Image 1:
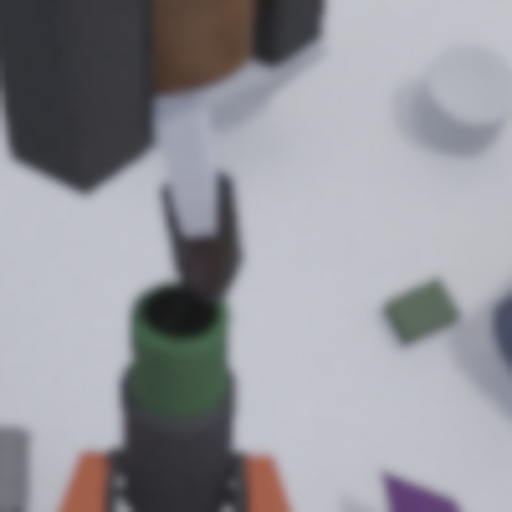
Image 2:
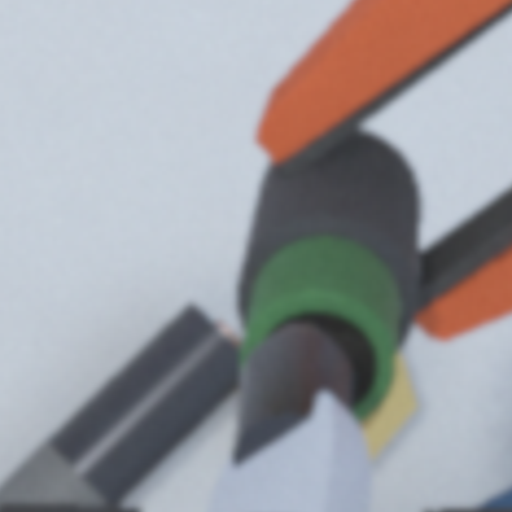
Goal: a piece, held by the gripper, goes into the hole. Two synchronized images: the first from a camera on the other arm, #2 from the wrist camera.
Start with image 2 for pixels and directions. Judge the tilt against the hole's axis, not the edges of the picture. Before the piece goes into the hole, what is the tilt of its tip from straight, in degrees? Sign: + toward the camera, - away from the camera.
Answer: +12°
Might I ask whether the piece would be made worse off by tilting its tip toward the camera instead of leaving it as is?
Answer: Yes
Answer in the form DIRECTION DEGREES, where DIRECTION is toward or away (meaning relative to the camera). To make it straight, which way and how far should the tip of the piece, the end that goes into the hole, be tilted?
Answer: away 12
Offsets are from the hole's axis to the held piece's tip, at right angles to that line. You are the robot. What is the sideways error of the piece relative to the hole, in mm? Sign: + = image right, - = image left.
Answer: -1.6 mm
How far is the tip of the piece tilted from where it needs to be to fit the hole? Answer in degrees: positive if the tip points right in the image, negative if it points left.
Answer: -2°
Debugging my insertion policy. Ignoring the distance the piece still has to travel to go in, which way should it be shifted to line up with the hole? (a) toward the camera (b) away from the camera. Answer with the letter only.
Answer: b
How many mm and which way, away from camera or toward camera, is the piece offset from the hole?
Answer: 3.9 mm toward the camera.
